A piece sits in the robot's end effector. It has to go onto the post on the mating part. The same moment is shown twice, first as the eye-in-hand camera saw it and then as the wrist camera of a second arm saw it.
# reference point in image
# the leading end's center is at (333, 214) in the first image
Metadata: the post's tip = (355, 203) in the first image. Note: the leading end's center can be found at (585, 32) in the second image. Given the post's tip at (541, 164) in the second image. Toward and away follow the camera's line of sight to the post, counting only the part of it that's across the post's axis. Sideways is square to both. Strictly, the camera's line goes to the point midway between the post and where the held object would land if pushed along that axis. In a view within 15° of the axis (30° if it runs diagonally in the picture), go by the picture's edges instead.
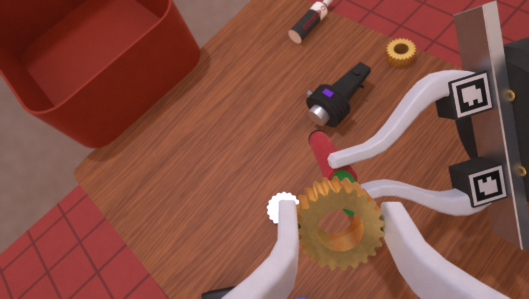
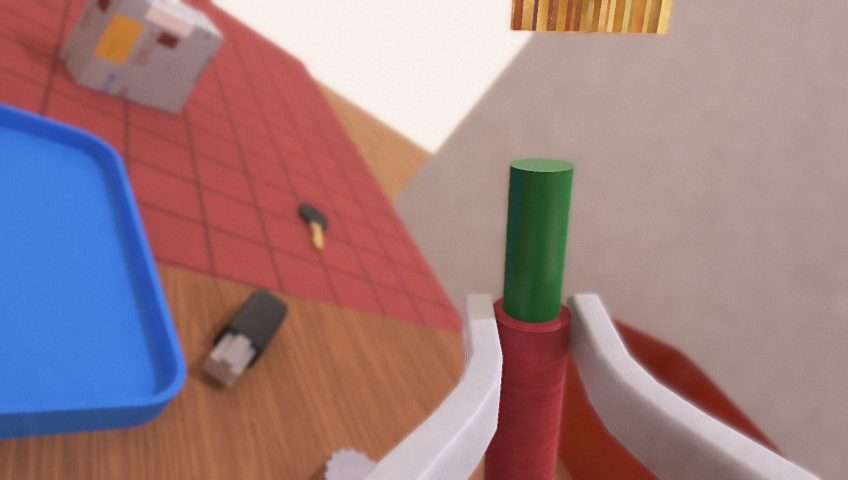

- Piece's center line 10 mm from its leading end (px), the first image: (339, 228)
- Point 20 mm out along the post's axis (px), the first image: (369, 228)
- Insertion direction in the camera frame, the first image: [0.05, -0.22, 0.97]
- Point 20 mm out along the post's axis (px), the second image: (551, 29)
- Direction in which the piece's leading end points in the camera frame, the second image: [-0.02, 0.93, 0.36]
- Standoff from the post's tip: 19.8 mm
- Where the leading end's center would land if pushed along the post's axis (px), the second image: (573, 152)
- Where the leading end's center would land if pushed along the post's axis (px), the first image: (325, 191)
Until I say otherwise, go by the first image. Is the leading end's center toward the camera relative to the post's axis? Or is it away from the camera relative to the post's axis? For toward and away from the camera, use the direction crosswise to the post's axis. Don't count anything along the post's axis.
Toward
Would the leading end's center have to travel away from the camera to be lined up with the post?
Yes
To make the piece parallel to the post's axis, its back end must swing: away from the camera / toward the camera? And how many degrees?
Away, 1.4°
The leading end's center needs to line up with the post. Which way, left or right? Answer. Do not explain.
Right
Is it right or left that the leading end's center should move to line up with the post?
Right
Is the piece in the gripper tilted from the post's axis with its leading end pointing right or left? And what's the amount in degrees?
Left, 1.2°
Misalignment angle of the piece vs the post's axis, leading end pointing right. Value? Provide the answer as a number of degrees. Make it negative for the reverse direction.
-1.2
